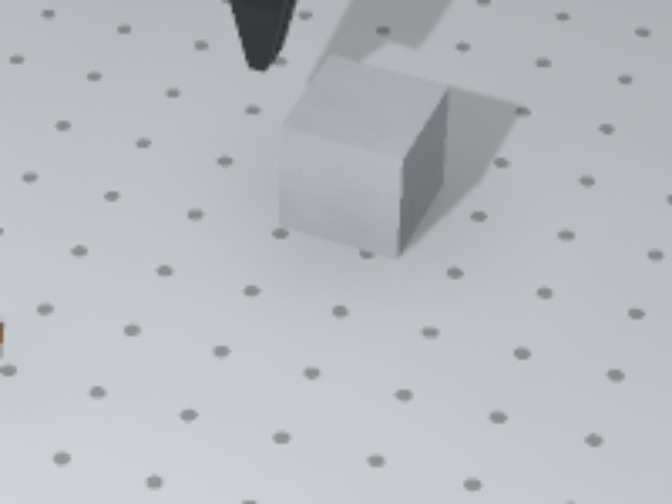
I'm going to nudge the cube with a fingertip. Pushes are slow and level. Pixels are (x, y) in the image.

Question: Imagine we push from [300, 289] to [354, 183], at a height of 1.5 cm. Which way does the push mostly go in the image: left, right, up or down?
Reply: up

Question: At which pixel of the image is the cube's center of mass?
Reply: [363, 156]

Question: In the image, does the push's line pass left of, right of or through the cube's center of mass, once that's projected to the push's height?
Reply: Through it

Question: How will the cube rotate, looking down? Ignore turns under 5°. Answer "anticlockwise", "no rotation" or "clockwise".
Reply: no rotation
